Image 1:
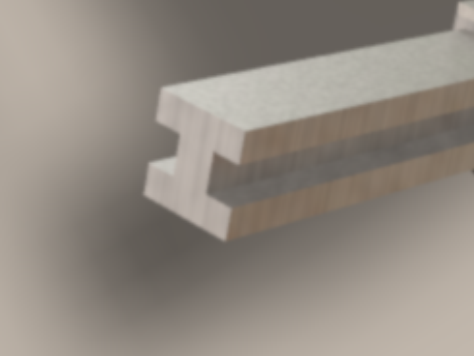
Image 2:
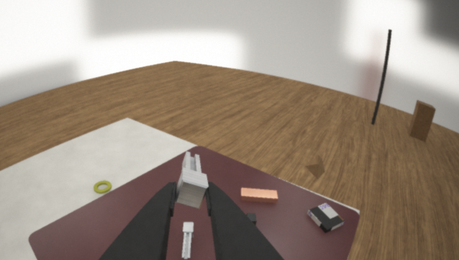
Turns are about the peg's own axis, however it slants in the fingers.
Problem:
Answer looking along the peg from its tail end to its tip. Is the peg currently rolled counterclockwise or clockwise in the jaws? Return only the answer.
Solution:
clockwise

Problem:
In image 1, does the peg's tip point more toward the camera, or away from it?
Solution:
toward
